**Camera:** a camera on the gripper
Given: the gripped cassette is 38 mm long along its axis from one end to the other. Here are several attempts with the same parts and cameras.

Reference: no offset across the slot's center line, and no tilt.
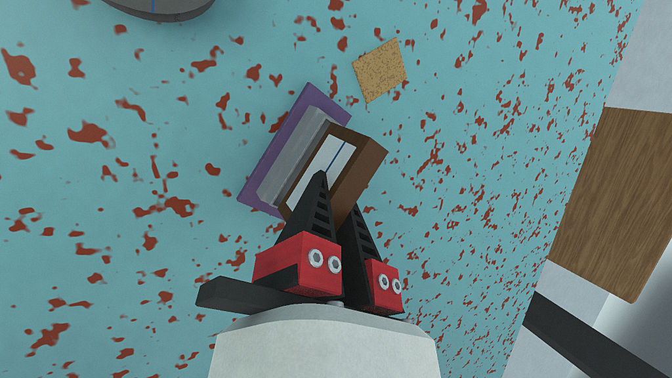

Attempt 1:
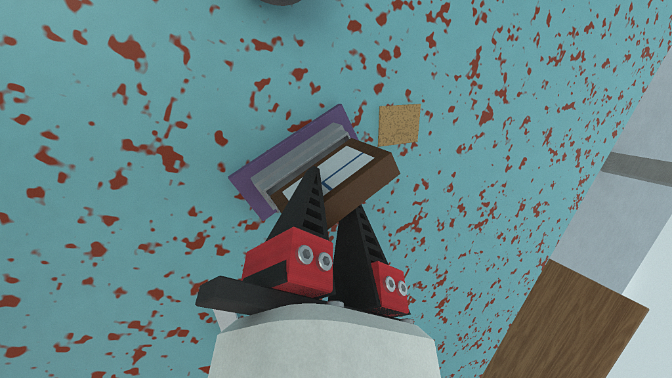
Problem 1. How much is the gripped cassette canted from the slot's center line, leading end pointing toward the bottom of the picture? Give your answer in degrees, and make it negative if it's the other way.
0.0

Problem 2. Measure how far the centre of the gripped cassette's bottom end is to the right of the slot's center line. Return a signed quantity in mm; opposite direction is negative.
0.0

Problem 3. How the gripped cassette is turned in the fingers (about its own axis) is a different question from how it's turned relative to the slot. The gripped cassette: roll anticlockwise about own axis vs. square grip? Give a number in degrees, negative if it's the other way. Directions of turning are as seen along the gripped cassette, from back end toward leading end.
-25.3

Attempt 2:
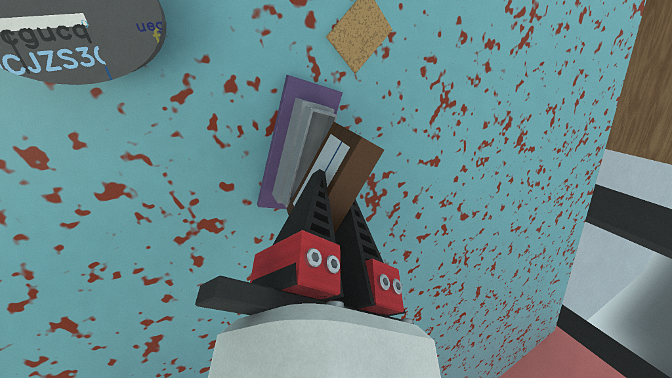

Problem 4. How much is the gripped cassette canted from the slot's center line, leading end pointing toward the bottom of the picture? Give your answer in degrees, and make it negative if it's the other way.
3.2

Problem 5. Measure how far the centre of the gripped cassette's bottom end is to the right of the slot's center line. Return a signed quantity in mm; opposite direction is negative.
1.5

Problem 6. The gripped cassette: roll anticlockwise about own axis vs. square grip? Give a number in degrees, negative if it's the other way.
6.1

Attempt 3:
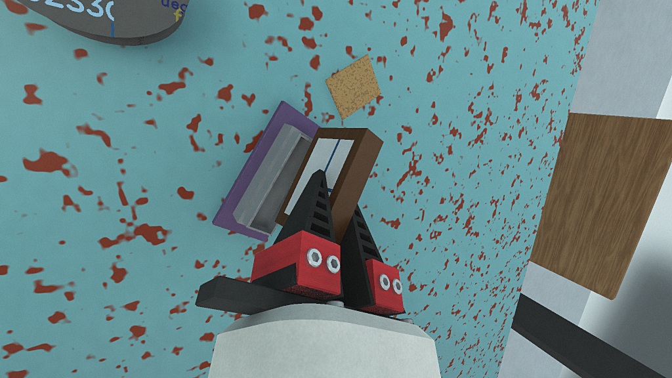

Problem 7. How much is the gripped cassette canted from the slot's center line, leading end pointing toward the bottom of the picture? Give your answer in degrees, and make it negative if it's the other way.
6.5

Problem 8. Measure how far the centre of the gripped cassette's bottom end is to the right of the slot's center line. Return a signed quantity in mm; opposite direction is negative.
8.9

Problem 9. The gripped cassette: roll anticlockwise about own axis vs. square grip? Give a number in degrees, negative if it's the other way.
0.5

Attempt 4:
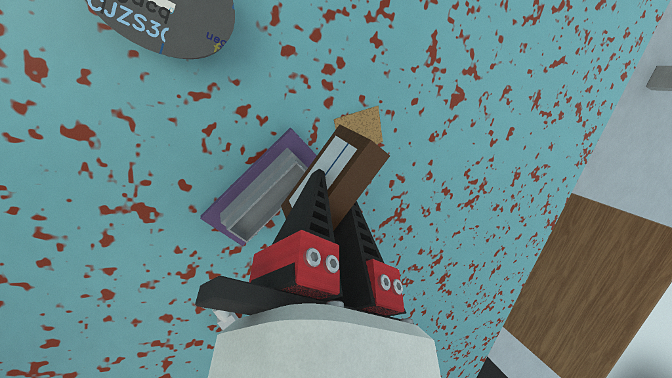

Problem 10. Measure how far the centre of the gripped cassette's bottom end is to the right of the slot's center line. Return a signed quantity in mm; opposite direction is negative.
24.1

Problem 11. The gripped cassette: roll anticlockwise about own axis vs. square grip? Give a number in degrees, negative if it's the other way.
-2.1

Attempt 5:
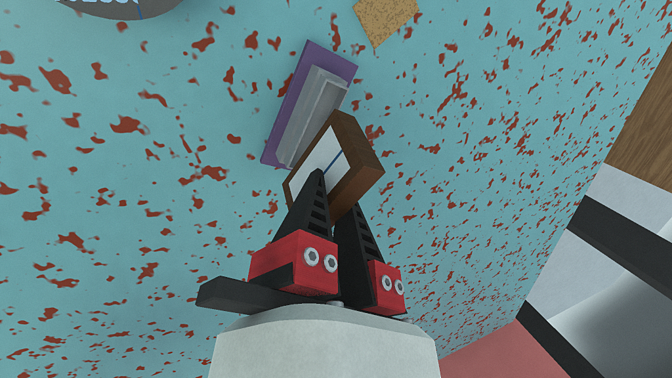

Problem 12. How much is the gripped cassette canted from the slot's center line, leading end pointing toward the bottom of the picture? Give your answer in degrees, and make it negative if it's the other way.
-15.0

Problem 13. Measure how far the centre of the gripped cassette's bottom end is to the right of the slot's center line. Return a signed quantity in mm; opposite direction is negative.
-8.3

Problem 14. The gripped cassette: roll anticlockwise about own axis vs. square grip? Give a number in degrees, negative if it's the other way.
10.0

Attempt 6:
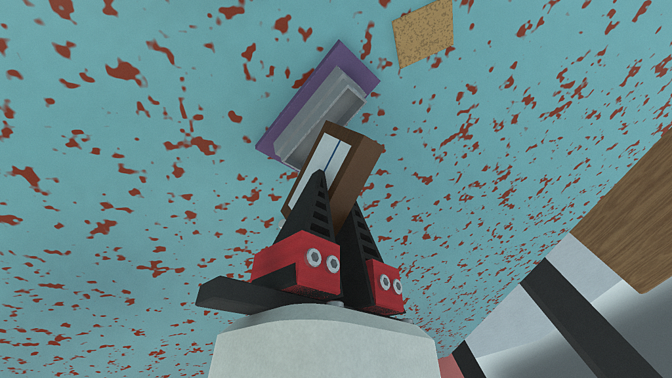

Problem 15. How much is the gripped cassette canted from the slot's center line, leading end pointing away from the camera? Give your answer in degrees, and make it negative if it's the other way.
12.4

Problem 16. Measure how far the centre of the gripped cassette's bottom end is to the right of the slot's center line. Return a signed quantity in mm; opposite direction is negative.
-13.4

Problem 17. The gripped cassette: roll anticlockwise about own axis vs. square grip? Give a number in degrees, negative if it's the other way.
6.0

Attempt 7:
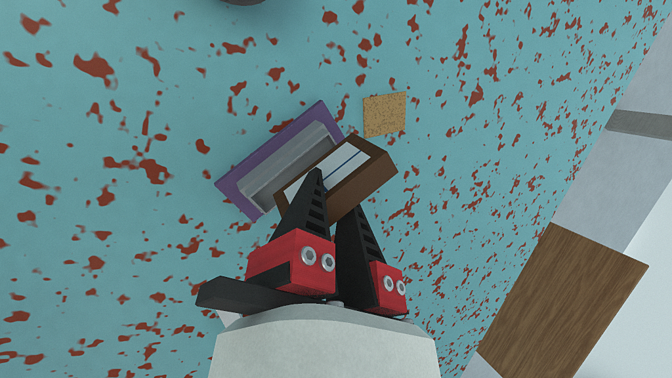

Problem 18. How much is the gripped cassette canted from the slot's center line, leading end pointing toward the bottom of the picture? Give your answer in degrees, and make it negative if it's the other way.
0.0

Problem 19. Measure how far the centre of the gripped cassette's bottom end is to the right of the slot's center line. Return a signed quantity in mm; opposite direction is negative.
9.3

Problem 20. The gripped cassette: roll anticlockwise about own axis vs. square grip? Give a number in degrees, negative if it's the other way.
-19.6
